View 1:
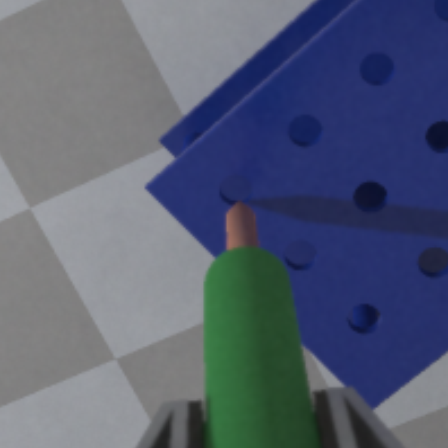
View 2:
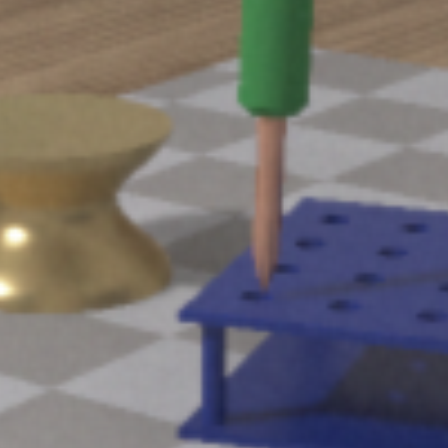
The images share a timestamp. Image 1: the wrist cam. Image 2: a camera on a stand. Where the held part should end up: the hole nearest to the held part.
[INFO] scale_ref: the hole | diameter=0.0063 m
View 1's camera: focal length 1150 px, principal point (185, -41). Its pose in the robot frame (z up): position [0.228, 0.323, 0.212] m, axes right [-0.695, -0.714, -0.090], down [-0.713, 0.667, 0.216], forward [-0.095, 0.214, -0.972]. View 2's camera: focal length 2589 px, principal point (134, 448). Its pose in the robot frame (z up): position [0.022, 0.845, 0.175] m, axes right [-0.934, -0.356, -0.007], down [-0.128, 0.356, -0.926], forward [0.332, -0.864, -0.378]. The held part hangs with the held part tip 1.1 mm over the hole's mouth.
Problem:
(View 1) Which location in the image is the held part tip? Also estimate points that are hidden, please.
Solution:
(239, 202)

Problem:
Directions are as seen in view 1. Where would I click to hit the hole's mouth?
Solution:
(235, 190)

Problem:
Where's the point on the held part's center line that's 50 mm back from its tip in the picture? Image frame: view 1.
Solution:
(250, 326)

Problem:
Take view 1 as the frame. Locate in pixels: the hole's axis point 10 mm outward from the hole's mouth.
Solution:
(233, 213)

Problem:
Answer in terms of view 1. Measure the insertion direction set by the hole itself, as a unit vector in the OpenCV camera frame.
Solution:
[0.09, -0.22, 0.97]

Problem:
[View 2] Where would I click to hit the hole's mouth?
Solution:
(256, 296)

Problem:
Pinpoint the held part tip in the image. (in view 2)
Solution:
(264, 292)

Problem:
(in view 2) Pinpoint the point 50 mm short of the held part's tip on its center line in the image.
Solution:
(276, 33)

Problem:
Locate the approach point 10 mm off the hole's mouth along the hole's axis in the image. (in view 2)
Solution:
(257, 246)

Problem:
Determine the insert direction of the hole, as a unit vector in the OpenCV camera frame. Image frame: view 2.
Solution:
[0.01, 0.93, 0.38]

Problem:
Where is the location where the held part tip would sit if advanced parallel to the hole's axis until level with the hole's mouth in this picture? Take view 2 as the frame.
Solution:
(264, 298)

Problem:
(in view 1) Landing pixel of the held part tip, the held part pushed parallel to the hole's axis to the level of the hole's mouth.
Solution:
(239, 200)

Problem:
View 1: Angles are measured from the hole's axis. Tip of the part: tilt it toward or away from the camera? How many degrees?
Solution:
Toward, 4.6°

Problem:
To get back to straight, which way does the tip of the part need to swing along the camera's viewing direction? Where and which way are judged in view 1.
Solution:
Toward the camera

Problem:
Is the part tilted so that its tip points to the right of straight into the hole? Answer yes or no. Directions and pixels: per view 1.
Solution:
no

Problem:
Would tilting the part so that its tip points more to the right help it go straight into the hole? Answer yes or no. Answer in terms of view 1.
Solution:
yes

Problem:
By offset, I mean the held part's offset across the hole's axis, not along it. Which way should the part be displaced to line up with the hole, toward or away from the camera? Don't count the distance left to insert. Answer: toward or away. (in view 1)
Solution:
toward

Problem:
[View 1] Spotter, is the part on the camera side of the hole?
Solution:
No
